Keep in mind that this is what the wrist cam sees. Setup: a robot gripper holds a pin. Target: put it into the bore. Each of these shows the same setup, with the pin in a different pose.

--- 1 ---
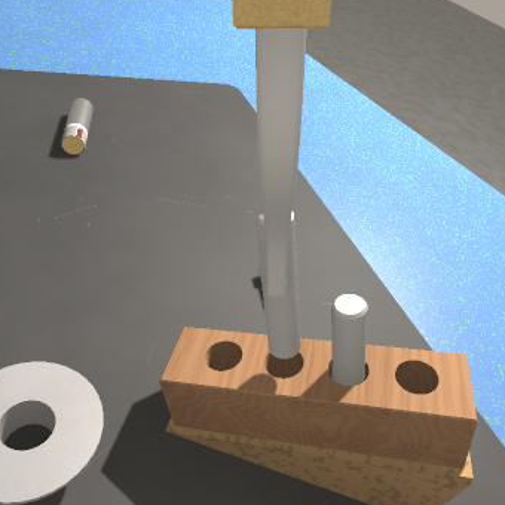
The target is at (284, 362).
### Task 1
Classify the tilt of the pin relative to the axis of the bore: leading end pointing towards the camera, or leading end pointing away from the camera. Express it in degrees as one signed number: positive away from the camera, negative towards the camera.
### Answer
-2

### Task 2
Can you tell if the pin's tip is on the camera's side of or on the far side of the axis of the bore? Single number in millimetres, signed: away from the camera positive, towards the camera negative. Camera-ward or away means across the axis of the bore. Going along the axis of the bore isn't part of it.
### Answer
-1.3

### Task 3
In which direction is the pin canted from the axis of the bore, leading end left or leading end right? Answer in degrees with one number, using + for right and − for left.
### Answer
-1

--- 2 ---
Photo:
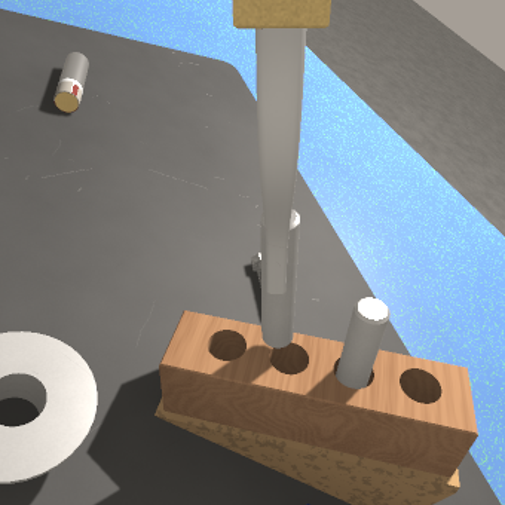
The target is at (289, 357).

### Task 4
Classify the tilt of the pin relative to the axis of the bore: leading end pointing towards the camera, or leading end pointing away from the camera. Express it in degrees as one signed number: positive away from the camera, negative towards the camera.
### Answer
4

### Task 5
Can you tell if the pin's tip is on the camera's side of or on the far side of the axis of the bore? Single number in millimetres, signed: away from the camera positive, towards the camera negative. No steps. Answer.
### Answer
4.6

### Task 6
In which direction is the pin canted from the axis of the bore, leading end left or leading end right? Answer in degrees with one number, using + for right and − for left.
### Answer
4

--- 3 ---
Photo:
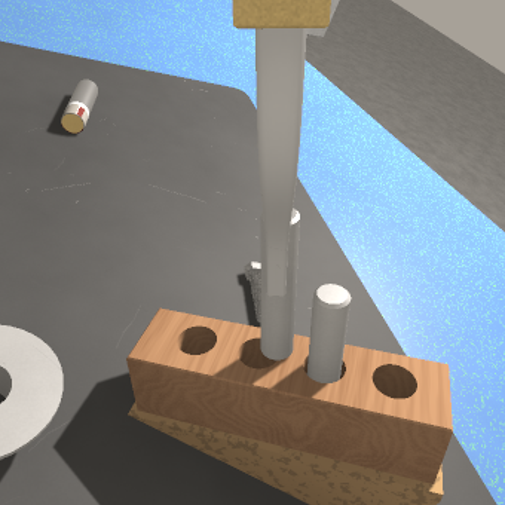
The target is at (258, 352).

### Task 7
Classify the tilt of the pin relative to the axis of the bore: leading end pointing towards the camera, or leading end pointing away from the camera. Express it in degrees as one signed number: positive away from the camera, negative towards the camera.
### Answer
0

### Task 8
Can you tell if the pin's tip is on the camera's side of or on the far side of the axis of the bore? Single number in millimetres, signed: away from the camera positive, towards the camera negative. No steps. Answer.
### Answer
1.5

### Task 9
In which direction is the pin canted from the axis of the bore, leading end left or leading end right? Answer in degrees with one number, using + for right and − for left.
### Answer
0

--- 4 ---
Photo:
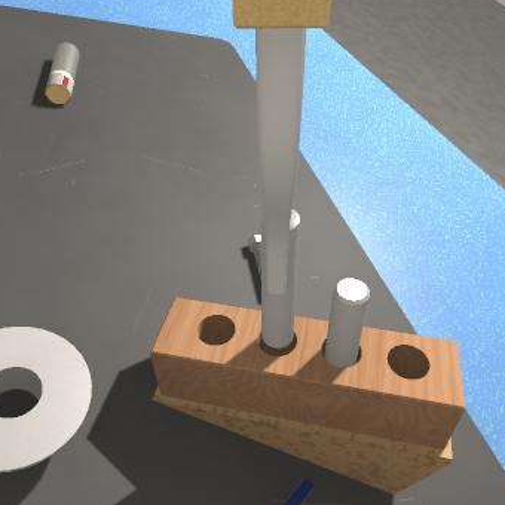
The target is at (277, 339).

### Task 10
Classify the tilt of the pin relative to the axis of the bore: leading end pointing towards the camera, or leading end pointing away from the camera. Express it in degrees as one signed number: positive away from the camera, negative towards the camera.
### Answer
0

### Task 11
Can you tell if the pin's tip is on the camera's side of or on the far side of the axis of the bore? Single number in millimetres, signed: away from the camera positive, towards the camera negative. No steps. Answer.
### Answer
0.0

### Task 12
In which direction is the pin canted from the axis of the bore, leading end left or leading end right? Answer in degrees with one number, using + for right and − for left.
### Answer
0

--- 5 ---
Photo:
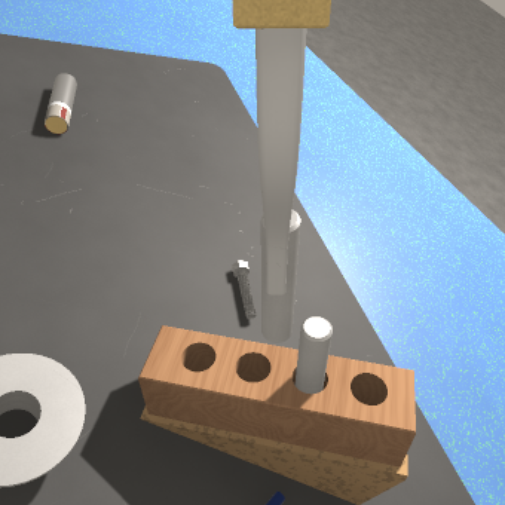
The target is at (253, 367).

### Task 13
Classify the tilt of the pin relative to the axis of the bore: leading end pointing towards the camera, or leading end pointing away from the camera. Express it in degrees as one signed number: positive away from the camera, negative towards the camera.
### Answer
3

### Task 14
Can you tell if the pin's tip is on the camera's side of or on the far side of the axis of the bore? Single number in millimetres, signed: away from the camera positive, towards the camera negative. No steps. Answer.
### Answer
-2.1

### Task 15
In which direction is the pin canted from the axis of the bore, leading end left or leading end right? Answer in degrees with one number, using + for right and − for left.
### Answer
1

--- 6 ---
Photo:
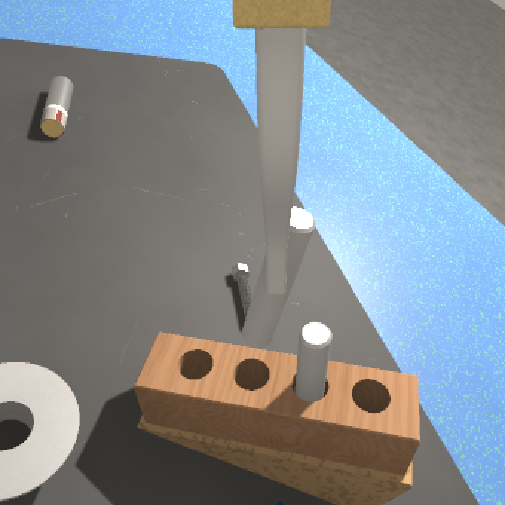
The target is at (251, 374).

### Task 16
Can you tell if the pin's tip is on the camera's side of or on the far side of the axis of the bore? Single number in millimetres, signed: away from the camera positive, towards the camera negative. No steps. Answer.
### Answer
-0.1

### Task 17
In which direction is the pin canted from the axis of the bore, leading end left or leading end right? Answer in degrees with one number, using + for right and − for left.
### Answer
-13

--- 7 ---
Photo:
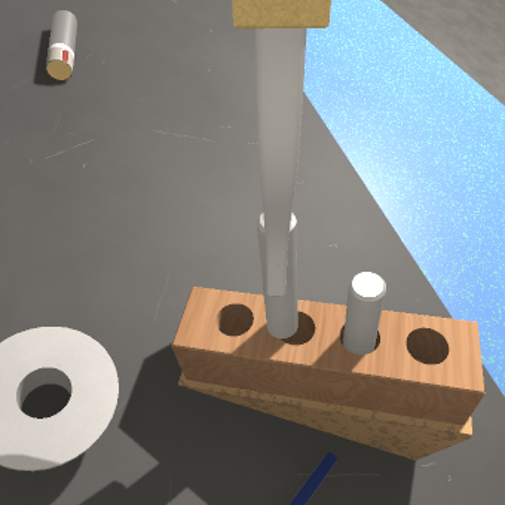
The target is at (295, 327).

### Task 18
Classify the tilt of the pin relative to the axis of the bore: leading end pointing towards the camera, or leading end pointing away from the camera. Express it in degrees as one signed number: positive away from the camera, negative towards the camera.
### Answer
-2

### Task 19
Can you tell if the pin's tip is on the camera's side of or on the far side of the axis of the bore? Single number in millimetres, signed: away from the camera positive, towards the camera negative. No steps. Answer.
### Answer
0.6

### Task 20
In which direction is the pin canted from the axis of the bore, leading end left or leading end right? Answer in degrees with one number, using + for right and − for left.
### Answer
-1

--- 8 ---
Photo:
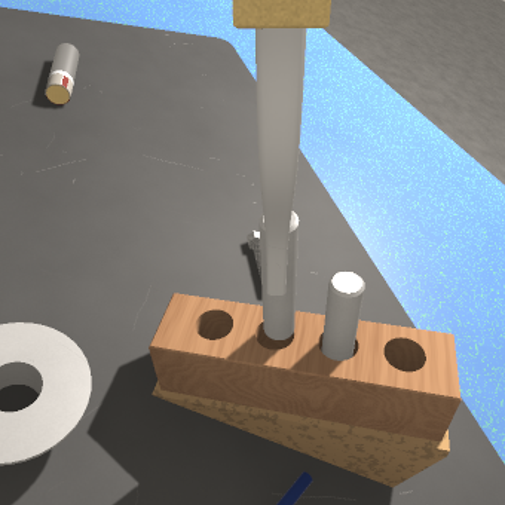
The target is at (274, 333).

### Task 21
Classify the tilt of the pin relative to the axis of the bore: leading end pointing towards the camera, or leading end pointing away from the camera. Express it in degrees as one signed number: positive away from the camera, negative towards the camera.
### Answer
5

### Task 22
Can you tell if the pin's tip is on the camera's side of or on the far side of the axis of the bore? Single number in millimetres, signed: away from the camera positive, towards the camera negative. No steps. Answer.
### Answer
1.2

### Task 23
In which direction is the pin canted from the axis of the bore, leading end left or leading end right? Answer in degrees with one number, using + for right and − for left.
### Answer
0
